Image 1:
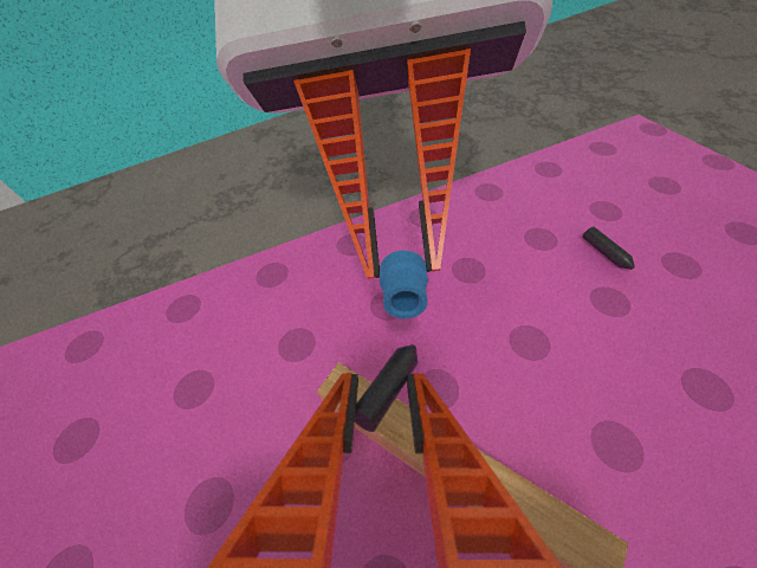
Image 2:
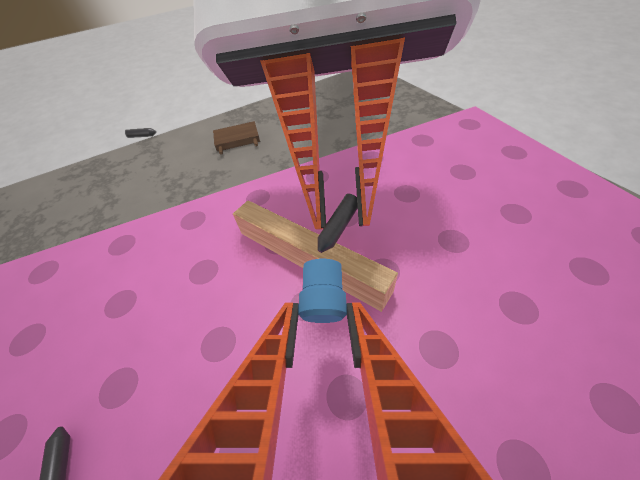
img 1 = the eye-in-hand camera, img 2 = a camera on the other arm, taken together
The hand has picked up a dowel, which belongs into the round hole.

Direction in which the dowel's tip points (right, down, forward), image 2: [-0.52, 0.80, -0.31]
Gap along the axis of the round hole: 0.013 m
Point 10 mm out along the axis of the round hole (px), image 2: (322, 246)
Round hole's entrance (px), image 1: (405, 303)
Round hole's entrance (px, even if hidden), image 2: (322, 266)
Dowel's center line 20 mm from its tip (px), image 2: (338, 221)

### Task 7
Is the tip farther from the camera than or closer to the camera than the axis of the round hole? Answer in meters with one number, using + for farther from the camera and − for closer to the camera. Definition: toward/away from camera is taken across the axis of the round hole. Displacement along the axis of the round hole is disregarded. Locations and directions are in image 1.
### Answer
+0.011

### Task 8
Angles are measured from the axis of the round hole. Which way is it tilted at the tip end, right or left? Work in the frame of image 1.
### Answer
right
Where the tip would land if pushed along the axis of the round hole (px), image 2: (319, 274)
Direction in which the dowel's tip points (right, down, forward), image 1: [0.53, -0.55, 0.64]

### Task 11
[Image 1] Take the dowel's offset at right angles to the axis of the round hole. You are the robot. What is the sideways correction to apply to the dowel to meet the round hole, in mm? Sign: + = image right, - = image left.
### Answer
-2 mm

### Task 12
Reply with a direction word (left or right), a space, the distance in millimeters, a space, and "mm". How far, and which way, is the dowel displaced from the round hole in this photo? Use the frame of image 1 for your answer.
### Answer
right 2 mm
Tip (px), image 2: (319, 251)
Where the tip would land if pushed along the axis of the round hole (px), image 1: (411, 322)
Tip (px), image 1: (413, 347)

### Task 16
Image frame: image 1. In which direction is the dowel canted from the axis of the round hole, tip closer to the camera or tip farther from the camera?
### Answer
Farther
